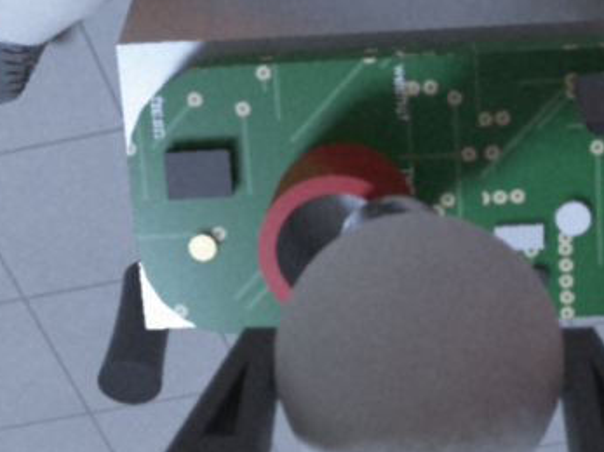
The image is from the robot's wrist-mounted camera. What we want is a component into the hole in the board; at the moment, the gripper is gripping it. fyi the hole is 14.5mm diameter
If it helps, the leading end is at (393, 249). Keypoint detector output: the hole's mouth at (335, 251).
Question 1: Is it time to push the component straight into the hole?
Not yet. Swing the component's rear end 6° left, pivoting on its leading end. Move the component 7 mm left and 2 mm away from the camera. Then slide it straight in.
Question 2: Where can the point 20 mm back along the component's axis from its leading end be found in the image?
(409, 314)
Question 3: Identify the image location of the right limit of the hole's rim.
(395, 258)
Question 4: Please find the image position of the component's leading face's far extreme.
(386, 302)
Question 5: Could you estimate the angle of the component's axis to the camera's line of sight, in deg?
20
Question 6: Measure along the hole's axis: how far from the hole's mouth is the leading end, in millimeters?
2 mm
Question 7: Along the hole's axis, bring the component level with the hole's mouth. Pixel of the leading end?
(394, 243)
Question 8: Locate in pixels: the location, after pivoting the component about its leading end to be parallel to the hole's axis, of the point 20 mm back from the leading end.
(389, 315)
